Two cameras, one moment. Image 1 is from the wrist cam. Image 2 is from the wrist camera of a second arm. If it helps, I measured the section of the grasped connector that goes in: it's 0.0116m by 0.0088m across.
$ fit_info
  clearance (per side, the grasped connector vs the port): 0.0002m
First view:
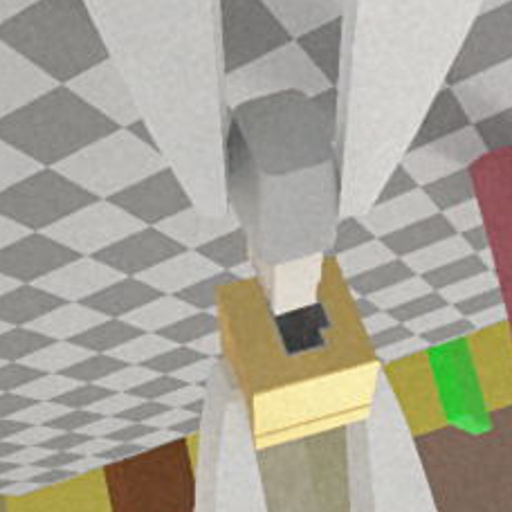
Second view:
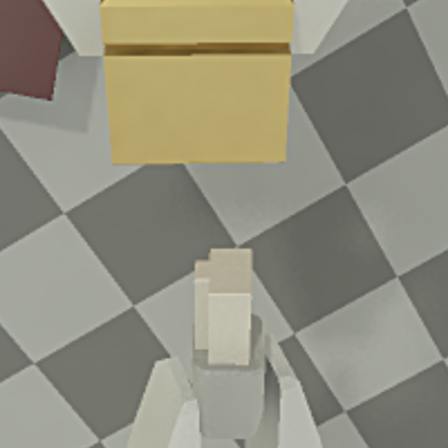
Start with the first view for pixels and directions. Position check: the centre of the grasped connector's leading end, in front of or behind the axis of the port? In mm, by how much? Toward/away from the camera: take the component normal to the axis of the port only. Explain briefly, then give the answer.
The first view: tip at (281, 280), port at (295, 322)
The second view: tip at (230, 270), port at (197, 120)
Let g be the gap along the axis, d the offset away from the first view's camera, and s the offset to the right in the first view
s ≈ -2.6 mm
In the first view it looks 6.3 mm out along the axis: 0.54 g + 0.84 d + 0.01 s = 6.3
In the second view it looks 22.9 mm out along the axis: 0.87 g - 0.47 d + 0.17 s = 22.9
Solving: g = 22.9 mm, d = -7.2 mm
So: 7.2 mm in front

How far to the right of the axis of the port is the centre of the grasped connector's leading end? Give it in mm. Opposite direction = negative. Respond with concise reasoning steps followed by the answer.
Tip at (281, 280), port at (295, 322)
Gap along the axis ≈ 23.1 mm
Pushed straight in, it lands at (280, 356)
Its miss has a component of 14.8 px to the left
Scale that way ≈ 5.6 px/mm
Offset = 14.8 / 5.6 = 2.6 mm
So: -2.6

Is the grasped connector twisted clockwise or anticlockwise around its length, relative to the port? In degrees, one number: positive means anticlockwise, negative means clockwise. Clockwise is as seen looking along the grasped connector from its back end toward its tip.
+3
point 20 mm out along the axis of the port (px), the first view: (298, 255)
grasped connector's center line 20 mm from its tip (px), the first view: (282, 195)
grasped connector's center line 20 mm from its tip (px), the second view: (228, 362)
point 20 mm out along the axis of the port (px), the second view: (198, 232)
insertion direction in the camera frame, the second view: [0.01, -0.75, -0.66]
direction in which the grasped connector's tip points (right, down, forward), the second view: [0.01, -0.75, -0.66]
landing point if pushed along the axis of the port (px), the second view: (232, 141)
